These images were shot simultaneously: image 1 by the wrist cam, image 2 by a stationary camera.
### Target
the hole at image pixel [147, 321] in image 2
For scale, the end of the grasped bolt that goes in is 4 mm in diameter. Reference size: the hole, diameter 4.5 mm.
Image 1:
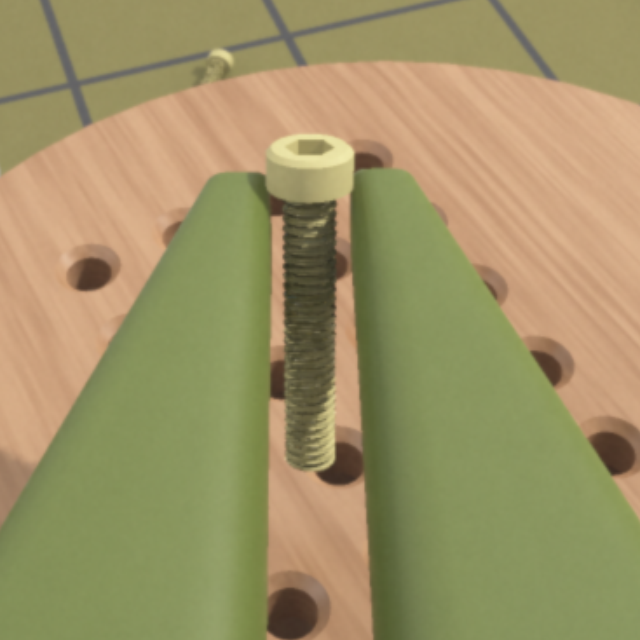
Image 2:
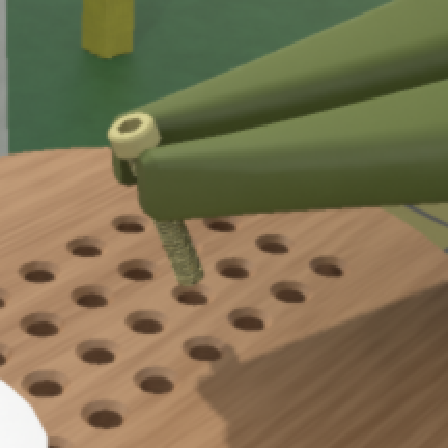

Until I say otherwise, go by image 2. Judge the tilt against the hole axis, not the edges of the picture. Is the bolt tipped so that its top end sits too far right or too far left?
left
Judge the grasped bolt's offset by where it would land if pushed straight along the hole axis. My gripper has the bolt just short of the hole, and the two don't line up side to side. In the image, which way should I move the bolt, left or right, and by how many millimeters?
Left, 5.8 mm
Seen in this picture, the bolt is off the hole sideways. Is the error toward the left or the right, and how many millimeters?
Toward the right, 5.8 mm
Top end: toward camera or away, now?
toward
